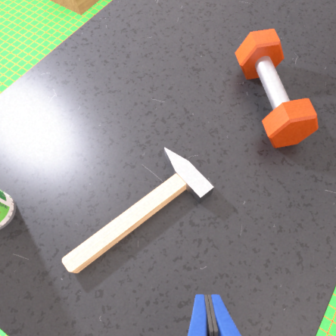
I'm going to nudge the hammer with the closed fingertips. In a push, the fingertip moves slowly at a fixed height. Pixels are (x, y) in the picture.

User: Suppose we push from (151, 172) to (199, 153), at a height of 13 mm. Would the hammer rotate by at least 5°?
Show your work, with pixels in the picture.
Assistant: In the picture, it goes mostly right.
The center of mass is at (182, 182).
The push's line passes above the center of mass.
Pushing right, above the center of mass, turns it clockwise.
Answer: Yes.
